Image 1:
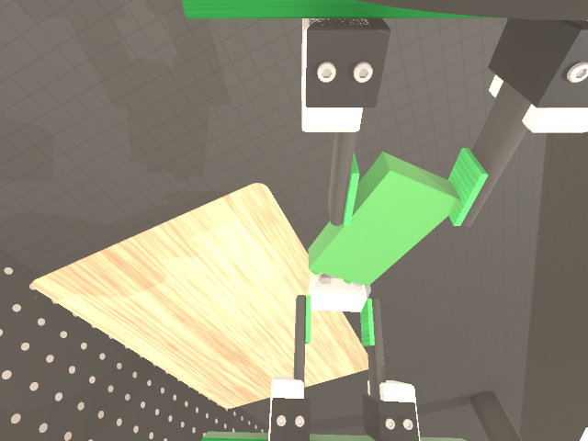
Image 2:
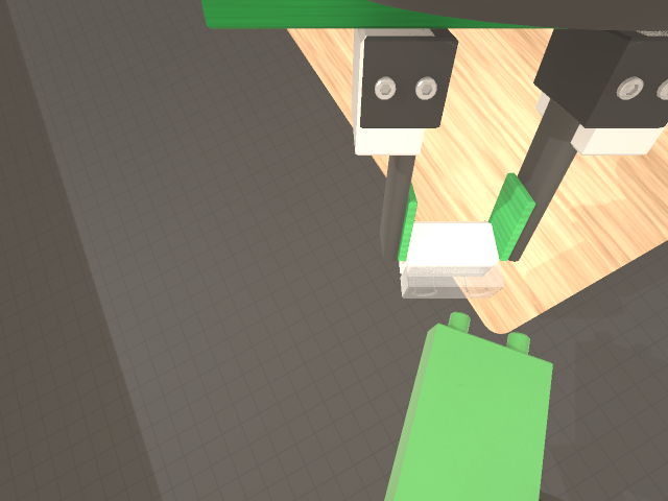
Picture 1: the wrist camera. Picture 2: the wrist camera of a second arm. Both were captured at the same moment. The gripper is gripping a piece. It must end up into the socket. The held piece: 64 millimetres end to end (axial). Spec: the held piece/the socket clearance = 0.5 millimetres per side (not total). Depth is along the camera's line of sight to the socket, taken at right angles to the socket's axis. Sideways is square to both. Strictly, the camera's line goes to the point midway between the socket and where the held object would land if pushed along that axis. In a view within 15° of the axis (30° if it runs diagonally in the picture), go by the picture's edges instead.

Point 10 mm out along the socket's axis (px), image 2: (455, 323)
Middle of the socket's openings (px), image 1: (341, 278)
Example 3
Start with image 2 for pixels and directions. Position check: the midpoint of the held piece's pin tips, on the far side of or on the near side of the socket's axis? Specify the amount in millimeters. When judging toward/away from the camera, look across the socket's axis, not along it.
3.1 mm to the near side
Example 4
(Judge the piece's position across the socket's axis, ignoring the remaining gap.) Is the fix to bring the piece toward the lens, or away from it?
Away from the lens, 3.1 mm.
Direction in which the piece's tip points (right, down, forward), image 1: [-0.41, 0.64, 0.65]
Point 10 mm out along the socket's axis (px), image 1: (344, 267)
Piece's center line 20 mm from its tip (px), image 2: (476, 394)
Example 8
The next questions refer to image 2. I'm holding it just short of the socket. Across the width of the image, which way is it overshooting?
To the right.
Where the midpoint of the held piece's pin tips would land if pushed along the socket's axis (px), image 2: (482, 286)
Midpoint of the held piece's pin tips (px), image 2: (489, 324)
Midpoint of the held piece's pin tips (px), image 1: (331, 275)
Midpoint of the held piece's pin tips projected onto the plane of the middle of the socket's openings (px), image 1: (327, 288)
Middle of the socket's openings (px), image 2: (451, 292)
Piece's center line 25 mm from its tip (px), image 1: (360, 244)
